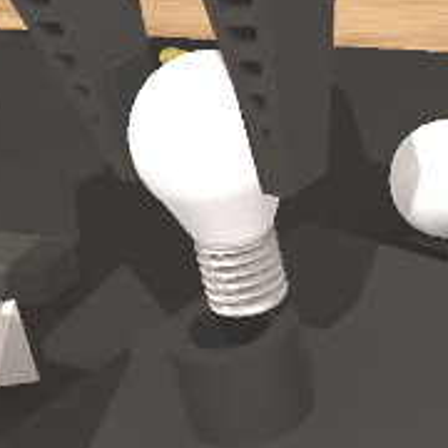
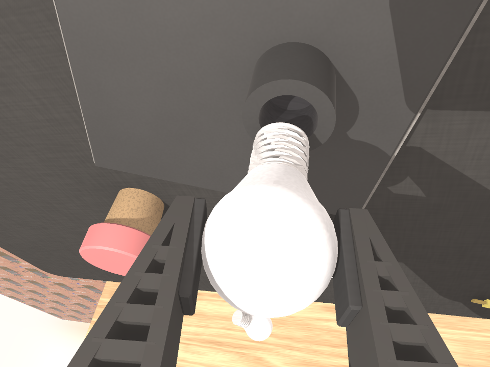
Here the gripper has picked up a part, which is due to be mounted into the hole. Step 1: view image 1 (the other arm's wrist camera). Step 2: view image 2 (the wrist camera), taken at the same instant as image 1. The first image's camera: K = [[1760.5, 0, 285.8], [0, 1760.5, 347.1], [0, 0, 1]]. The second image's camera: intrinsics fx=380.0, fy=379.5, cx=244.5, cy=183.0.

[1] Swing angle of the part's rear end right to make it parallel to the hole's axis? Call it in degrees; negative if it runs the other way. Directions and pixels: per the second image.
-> -1
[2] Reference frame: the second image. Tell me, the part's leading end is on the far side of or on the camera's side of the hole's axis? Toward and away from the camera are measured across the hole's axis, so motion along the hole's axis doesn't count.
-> far side
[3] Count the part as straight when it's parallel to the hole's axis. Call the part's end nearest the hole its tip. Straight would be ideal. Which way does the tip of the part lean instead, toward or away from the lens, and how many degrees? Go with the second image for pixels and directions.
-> Toward the lens, 2°
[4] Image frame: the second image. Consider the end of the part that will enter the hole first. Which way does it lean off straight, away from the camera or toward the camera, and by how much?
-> Toward the camera, 2°
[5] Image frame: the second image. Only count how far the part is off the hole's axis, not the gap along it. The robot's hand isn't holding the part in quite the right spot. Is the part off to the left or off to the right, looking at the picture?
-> It's off to the left.
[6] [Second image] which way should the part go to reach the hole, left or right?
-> right
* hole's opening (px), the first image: [230, 324]
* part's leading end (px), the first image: [248, 297]
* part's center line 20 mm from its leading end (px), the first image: [224, 191]
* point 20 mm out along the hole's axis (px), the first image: [204, 222]
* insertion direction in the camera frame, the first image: [0.19, 0.82, 0.54]
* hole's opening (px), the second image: [288, 120]
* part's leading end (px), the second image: [281, 142]
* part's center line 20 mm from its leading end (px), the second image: [273, 205]
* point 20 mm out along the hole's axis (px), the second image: [280, 179]
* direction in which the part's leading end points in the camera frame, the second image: [0.15, -0.75, 0.64]
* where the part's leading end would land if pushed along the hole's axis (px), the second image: [282, 135]
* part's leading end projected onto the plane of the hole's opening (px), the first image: [251, 310]
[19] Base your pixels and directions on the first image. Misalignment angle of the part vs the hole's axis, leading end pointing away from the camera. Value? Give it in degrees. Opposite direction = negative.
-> -2
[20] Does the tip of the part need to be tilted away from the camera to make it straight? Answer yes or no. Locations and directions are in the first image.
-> yes
